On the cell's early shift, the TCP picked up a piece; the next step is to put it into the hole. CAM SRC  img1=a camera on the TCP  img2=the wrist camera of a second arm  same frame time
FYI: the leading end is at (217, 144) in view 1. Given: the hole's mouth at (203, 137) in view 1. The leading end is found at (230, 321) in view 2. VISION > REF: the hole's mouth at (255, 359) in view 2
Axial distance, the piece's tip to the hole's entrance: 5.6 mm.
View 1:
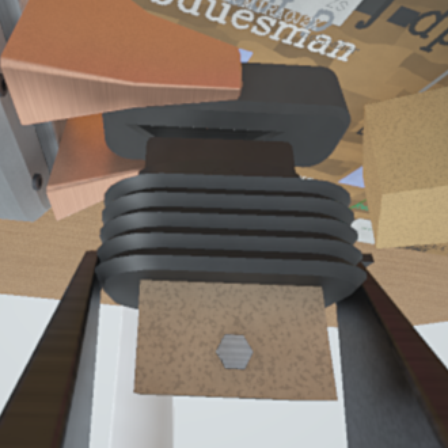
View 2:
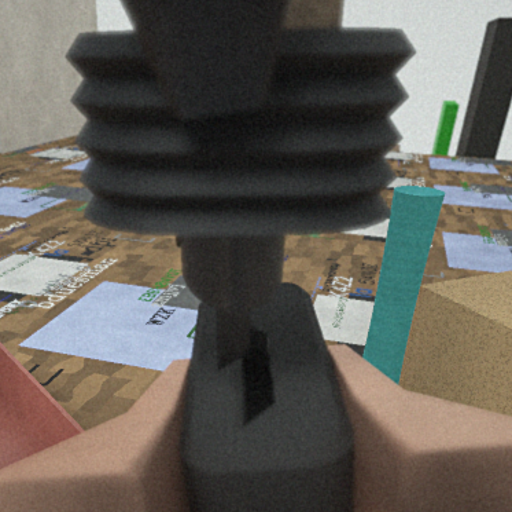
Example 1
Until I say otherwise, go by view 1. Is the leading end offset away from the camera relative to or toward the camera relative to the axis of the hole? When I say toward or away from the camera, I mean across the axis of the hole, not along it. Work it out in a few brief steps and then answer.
View 1: leading end at (217, 144), hole at (203, 137)
View 2: leading end at (230, 321), hole at (255, 359)
Let g be the gap along the axis, d the offset away from view 1's camera, and s the offset to the right in view 1
s ≈ 3.4 mm
In view 1 it looks 2.0 mm out along the axis: 0.72 g + 0.69 d - 0.02 s = 2.0
In view 2 it looks -3.4 mm across the axis (right is positive): 0.98 d - 0.18 s = -3.4
Solving: g = 5.6 mm, d = -2.8 mm
=> Toward

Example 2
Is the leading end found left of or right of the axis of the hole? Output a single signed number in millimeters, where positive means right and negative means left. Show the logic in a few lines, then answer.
Leading end at (217, 144), hole at (203, 137)
Gap along the axis ≈ 5.6 mm
Pushed straight in, it lands at (216, 128)
Its miss has a component of 13.6 px right
Scale that way ≈ 3.96 px/mm
Offset = 13.6 / 3.96 = 3.4 mm
=> 3.4

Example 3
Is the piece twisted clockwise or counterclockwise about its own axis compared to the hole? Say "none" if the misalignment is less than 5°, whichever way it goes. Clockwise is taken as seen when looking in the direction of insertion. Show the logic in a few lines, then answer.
Across its leading end, its midline runs from (153, 142) to (283, 146)
Matched to the hole, that would run from (153, 141) to (282, 148)
So it's rolled about 2° counterclockwise
=> none

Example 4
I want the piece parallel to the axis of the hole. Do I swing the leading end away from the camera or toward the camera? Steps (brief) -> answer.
If it were straight, the piece would be seen about 47° from end-on
It's seen about 54° from end-on
Its back end leans 54 - 47 = 7° away from the camera, so its leading end points toward the camera
=> Away

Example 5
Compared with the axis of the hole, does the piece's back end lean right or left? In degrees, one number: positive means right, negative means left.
-2

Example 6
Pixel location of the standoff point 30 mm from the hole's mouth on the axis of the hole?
(208, 238)

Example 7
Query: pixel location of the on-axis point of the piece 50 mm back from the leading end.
(224, 363)

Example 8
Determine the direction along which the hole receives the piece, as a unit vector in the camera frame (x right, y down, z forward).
[0.02, -0.85, 0.53]

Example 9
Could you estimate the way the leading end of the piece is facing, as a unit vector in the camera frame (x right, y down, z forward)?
[0.04, -0.90, 0.43]

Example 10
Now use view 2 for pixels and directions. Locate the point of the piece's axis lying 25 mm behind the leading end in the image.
(232, 147)

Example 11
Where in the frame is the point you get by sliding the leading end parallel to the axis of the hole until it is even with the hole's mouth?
(233, 353)
